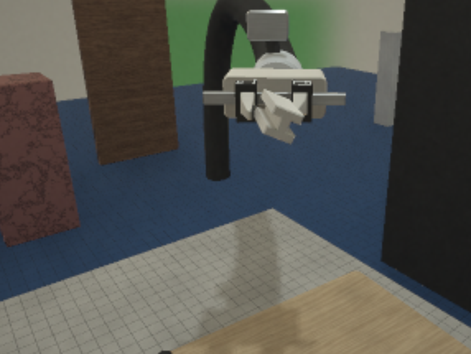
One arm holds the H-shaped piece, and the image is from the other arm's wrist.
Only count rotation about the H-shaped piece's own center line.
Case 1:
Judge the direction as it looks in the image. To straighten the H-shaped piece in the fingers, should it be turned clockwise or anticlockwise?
Anticlockwise

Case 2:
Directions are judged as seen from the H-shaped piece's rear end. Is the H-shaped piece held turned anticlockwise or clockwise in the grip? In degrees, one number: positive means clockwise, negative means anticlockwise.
-25

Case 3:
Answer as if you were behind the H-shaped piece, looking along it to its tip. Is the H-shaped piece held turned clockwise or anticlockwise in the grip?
Anticlockwise

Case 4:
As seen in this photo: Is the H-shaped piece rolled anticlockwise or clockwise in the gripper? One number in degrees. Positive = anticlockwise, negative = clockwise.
-25
